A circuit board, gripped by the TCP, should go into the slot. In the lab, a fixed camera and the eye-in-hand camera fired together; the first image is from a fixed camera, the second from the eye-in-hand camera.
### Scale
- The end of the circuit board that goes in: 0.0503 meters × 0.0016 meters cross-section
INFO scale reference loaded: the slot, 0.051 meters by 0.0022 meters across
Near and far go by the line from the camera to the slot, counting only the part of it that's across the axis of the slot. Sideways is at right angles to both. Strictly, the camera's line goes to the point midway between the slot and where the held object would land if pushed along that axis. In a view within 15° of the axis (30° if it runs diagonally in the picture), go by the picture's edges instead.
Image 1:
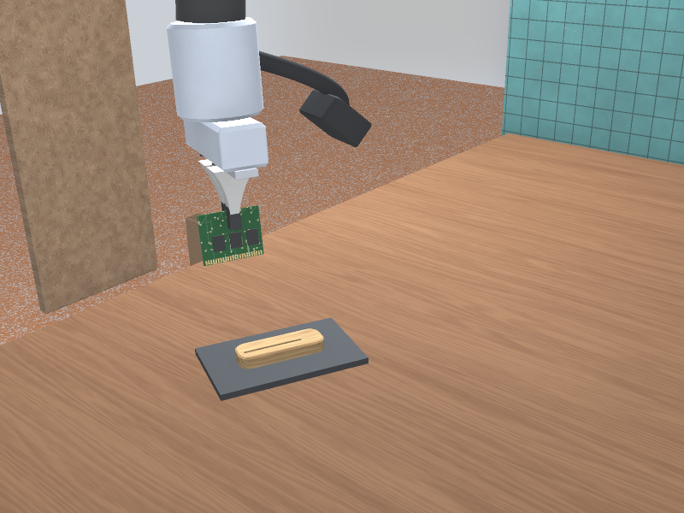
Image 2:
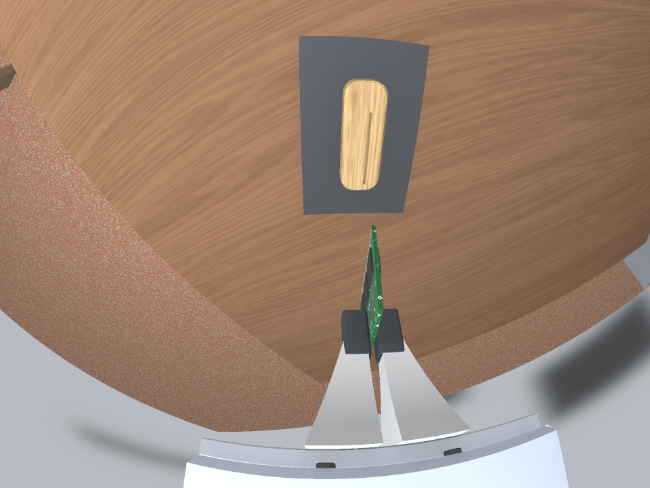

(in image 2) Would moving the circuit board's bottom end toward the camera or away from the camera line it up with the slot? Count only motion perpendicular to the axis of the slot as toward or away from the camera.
Toward

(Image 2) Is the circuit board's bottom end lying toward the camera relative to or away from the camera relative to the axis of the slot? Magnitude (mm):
17.7 mm away

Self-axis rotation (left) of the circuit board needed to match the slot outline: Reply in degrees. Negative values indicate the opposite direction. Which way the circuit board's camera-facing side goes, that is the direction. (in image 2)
-1

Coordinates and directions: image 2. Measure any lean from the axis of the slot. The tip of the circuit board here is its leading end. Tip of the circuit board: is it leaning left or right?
Right.

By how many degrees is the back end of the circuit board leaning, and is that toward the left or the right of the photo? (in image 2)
7°, toward the left.
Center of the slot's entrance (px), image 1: [272, 345]
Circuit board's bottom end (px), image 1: [234, 259]
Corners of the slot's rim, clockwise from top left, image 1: [243, 352], [300, 338], [301, 339], [244, 353]
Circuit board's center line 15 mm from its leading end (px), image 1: [231, 242]
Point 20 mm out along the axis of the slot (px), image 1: [271, 325]
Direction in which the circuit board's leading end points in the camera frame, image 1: [0.08, 0.95, 0.30]
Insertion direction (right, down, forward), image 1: [0.02, 0.91, 0.41]
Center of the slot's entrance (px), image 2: [367, 150]
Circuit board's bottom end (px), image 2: [367, 268]
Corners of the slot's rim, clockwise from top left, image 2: [368, 112], [372, 112], [365, 184], [362, 184]
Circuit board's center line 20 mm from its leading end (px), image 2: [368, 303]
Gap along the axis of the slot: 79.4 mm
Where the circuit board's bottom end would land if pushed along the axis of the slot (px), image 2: [345, 182]
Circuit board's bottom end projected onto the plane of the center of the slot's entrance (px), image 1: [240, 345]

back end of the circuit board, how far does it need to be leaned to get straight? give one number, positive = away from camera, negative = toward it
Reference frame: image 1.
-7°

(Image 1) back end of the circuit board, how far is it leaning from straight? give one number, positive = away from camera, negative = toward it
+7°

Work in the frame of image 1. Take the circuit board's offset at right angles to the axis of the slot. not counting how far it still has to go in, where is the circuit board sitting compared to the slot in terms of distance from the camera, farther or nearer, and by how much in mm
farther, 5.2 mm

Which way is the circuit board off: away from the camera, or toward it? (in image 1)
away
